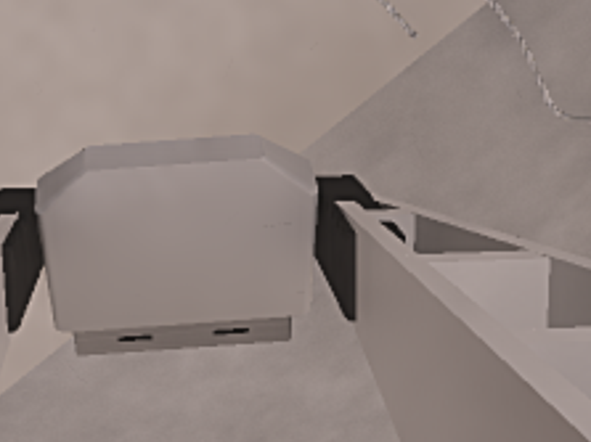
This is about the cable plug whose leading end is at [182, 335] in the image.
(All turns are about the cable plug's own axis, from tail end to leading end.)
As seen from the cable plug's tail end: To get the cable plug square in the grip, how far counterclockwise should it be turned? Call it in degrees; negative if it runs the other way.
-3
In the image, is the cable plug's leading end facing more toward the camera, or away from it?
away
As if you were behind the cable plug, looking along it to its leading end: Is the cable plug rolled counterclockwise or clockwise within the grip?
counterclockwise
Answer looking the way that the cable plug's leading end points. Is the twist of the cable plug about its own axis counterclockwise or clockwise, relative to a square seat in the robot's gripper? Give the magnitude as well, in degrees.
3° counterclockwise
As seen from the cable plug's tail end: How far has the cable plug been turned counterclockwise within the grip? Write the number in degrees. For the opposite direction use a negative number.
3
